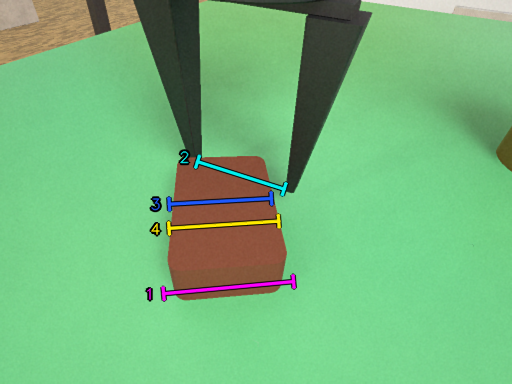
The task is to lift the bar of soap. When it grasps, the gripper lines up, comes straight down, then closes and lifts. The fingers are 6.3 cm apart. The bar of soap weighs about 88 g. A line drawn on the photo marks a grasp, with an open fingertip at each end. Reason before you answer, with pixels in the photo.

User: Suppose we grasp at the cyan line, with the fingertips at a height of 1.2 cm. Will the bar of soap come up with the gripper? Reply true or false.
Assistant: Open fingertips: (197, 161) and (284, 189)
Way in: clear.
The fingers overlap it by 1.2 cm from their tips.
They meet a corner or a slope.
That's too steep for friction to hold.
Answer: false
